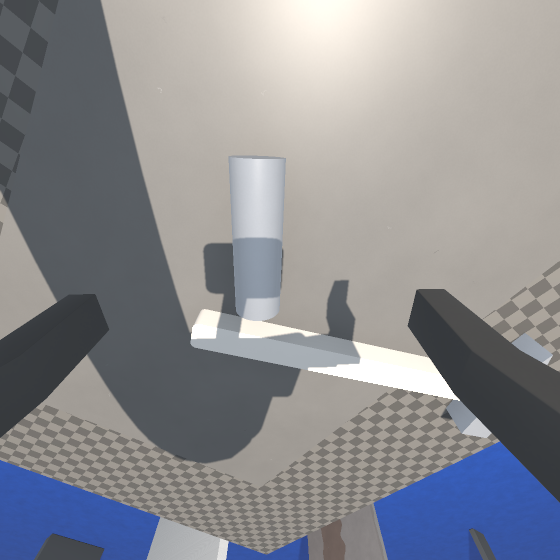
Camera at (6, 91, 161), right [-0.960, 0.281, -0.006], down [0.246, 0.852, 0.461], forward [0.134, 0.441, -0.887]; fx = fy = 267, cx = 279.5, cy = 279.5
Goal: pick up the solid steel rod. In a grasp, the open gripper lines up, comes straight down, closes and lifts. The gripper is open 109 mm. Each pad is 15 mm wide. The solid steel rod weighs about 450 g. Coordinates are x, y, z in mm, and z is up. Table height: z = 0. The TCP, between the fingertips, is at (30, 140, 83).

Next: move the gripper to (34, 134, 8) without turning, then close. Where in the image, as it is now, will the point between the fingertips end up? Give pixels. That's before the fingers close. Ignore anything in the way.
(255, 232)

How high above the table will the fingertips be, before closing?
8 mm

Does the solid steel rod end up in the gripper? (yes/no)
yes
